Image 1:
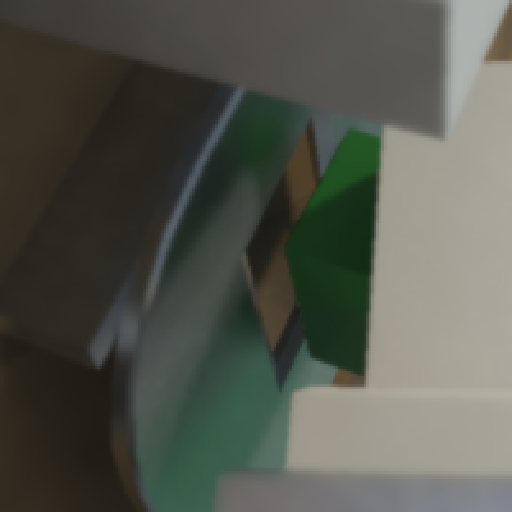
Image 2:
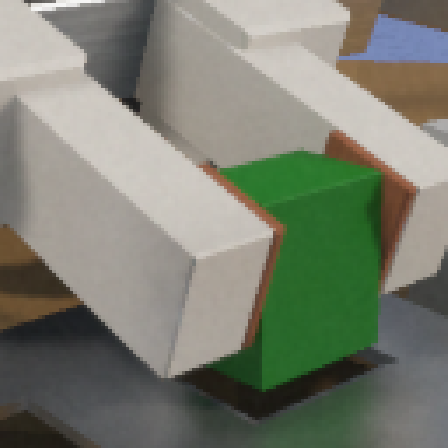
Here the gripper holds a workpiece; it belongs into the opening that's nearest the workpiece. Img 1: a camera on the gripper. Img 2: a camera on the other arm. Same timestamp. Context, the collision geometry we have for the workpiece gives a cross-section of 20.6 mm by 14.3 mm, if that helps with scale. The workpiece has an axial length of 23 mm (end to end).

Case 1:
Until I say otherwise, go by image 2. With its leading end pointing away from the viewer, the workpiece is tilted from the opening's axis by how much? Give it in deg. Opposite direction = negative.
-2

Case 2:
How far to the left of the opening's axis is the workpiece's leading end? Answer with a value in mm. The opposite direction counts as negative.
-0.6

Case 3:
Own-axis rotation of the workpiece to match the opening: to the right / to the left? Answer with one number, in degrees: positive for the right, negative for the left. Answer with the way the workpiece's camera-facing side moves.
0
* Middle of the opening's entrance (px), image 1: [301, 247]
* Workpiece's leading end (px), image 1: [326, 246]
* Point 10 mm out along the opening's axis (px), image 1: [399, 275]
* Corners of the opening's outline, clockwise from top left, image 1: [320, 115], [340, 244], [284, 368], [254, 251]
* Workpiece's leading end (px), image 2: [282, 351]
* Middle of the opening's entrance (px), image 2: [277, 364]
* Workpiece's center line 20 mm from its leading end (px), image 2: [283, 201]
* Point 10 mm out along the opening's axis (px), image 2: [280, 293]
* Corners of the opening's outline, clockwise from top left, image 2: [172, 367], [295, 320], [380, 359], [257, 414]
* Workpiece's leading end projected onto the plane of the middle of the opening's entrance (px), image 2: [282, 366]
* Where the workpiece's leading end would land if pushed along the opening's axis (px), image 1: [305, 240]

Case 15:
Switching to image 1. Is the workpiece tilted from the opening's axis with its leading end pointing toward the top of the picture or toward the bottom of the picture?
Up

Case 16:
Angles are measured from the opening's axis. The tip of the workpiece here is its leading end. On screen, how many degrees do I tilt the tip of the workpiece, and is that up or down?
2°, down
